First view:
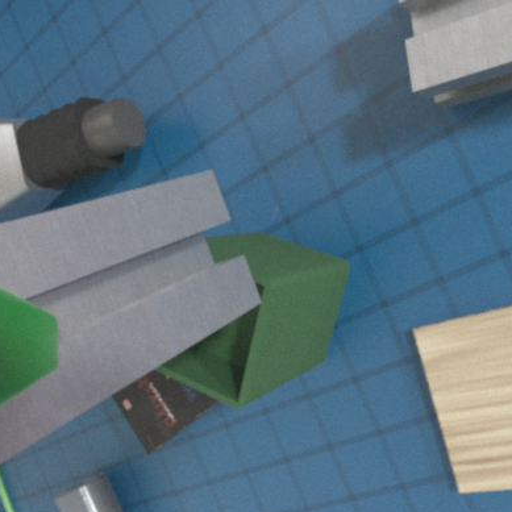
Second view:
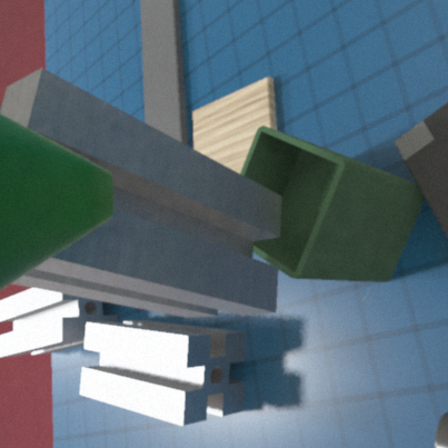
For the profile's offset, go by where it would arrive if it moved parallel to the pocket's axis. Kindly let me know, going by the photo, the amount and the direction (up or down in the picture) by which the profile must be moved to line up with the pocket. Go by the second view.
Up, 18 mm
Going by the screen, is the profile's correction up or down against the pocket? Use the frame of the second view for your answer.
The correction is up on the screen.
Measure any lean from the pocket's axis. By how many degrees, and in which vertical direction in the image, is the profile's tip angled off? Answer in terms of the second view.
10° down
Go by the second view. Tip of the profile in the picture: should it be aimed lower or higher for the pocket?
higher
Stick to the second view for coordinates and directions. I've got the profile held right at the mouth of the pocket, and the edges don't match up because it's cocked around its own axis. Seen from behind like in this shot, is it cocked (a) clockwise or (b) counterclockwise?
b
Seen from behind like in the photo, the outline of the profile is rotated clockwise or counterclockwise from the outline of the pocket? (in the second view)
counterclockwise
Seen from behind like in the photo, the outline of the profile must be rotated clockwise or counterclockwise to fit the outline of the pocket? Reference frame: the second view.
clockwise
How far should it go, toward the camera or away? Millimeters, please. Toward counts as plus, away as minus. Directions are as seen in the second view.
+4 mm
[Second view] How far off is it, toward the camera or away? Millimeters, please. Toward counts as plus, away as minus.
-4 mm
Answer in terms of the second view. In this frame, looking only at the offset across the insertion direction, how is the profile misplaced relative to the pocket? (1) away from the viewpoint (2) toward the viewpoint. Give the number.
1
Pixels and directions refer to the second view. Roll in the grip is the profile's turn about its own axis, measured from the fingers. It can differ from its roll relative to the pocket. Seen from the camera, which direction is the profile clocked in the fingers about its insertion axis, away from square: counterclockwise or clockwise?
counterclockwise
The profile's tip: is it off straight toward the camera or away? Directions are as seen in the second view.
Away, by 2°.
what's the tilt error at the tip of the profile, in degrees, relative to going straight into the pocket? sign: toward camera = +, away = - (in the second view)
-2°
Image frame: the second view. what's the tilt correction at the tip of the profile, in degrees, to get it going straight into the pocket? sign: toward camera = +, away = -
+2°
